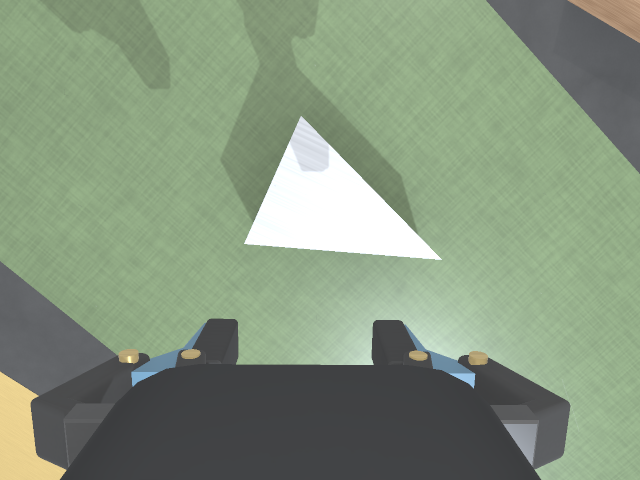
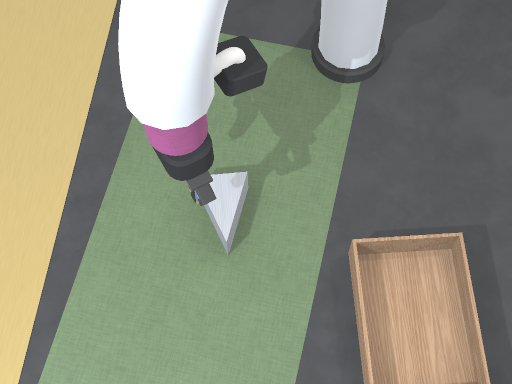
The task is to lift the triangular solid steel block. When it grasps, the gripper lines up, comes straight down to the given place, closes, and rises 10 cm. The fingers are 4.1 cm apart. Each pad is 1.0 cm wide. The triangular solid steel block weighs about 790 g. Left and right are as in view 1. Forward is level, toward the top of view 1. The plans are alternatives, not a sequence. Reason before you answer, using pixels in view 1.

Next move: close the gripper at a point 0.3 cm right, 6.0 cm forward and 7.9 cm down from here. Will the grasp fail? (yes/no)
Open fingertips: (266, 140) and (359, 141)
Their height above the table: 2.7 cm
Way in: clear.
The fingers overlap it by 1.5 cm from their tips.
They meet a corner or a slope.
That's too steep for friction to hold.
Answer: yes

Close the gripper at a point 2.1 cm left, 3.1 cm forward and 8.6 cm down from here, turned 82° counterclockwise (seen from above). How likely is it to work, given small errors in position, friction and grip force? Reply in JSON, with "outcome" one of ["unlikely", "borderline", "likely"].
Open fingertips: (254, 244) and (266, 158)
Their height above the table: 2.0 cm
Way in: clear.
The fingers overlap it by 2.3 cm from their tips.
They meet a corner or a slope.
That's too steep for friction to hold.
Answer: {"outcome": "unlikely"}
